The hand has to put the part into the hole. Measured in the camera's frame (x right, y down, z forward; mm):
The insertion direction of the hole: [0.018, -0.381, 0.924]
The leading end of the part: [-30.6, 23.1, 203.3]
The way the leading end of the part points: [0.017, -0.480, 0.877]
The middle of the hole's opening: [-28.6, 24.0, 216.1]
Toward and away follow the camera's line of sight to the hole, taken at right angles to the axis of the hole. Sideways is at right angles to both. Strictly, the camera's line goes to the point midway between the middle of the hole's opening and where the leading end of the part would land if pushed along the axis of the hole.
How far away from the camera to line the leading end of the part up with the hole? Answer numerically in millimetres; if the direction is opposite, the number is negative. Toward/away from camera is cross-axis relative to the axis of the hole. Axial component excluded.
4.9
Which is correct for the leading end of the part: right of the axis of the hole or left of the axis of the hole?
left
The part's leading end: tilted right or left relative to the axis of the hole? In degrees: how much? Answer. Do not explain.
left, 2°
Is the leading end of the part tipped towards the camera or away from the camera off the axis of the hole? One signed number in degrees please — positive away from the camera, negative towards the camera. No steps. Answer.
-6
